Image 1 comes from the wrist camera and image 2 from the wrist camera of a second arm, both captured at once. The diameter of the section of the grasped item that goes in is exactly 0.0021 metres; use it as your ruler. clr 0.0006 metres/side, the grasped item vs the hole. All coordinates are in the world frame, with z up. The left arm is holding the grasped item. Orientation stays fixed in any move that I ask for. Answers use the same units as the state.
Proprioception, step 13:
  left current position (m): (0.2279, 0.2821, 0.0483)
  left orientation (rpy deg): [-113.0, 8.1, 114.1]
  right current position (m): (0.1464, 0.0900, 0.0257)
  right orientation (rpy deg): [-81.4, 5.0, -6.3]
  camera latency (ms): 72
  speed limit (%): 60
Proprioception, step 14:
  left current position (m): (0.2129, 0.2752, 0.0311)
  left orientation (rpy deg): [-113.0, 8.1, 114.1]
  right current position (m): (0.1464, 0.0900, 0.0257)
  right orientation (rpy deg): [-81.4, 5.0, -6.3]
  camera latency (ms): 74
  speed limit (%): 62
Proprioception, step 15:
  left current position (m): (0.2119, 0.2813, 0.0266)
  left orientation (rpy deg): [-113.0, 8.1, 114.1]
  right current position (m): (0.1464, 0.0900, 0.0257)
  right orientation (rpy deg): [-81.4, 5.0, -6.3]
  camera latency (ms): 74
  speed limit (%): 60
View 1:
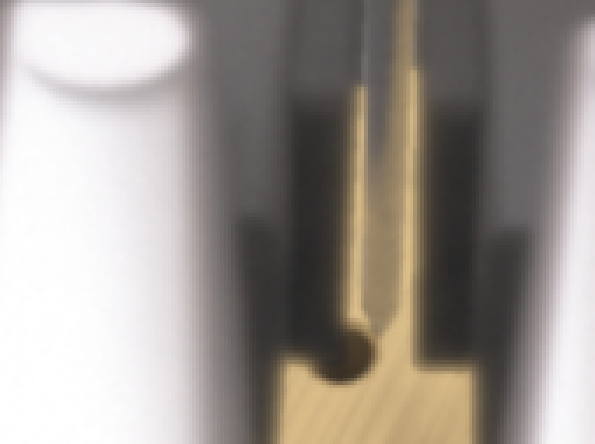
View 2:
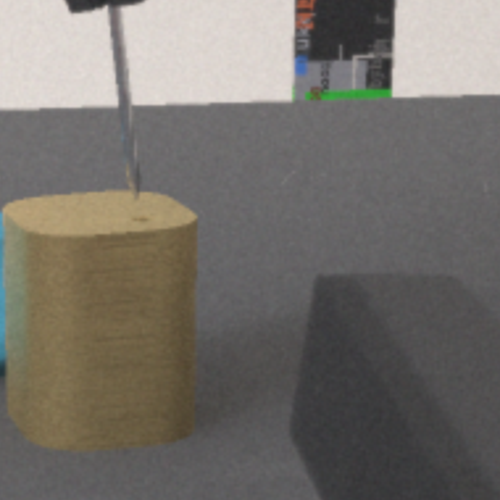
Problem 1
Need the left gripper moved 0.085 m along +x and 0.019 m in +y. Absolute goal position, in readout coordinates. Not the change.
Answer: (0.2969, 0.3003, 0.0266)
